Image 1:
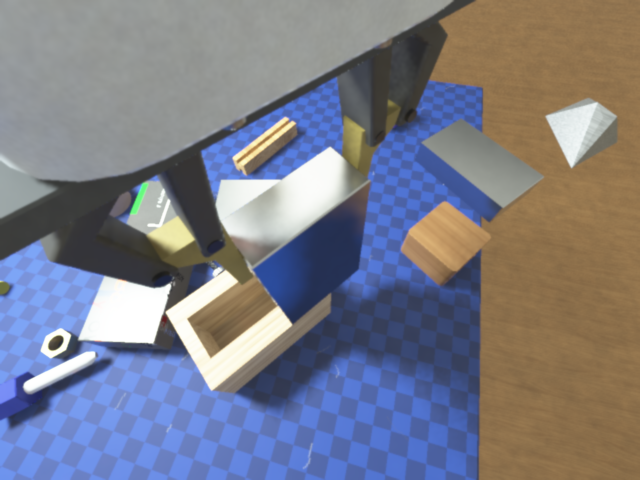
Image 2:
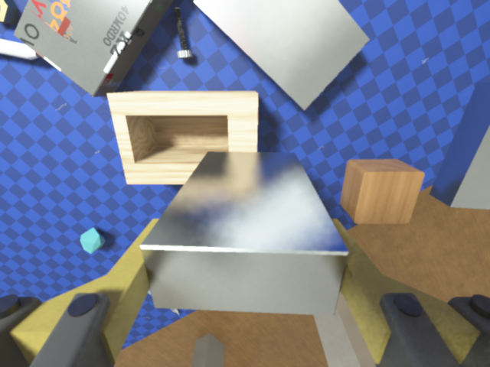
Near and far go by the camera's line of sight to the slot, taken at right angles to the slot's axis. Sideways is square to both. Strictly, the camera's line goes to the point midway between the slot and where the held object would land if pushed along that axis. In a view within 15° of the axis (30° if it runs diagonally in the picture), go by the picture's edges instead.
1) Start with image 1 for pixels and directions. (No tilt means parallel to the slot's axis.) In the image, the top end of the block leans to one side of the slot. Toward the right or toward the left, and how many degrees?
Toward the left, 3°
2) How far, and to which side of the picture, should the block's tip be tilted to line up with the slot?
3° to the left
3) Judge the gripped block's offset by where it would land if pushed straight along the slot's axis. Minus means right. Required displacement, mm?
44.1 mm
